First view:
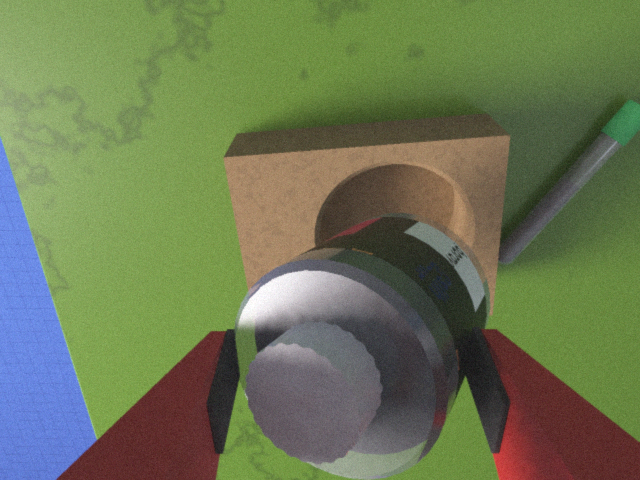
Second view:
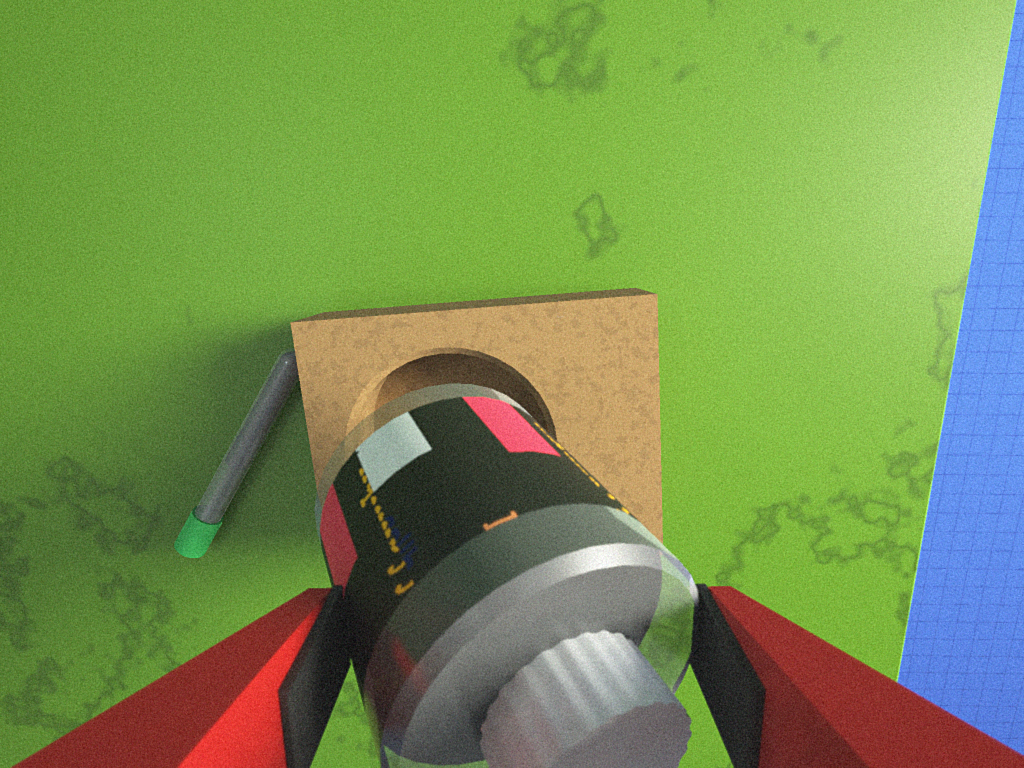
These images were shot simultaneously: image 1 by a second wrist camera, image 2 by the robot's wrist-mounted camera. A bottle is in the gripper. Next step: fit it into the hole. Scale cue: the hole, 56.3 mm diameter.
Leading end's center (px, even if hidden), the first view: (404,293)
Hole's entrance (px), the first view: (394,236)
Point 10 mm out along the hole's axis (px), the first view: (397,249)
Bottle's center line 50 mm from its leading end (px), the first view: (340,361)
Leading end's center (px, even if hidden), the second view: (435,487)
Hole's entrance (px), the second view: (451,452)
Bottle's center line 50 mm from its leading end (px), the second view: (538,660)
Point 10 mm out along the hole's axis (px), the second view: (447,465)
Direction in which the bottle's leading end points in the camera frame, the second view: [-0.42, -0.40, 0.81]
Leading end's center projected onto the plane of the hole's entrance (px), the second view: (450,442)
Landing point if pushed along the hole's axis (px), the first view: (393,243)
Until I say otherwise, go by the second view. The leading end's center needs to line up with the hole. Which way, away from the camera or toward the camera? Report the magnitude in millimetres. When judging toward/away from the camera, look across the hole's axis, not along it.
Away, 2.9 mm
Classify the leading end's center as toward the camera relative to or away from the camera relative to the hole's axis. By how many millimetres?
Toward, 2.9 mm
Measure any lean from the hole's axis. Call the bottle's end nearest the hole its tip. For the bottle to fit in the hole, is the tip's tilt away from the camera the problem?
No
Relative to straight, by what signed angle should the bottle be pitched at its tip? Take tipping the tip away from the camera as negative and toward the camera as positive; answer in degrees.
-5°
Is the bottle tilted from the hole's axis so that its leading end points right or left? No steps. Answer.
Left
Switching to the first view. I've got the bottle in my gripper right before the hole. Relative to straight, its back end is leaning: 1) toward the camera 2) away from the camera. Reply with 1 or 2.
1
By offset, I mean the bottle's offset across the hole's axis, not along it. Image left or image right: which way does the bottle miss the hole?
Image left
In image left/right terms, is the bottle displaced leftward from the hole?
Yes
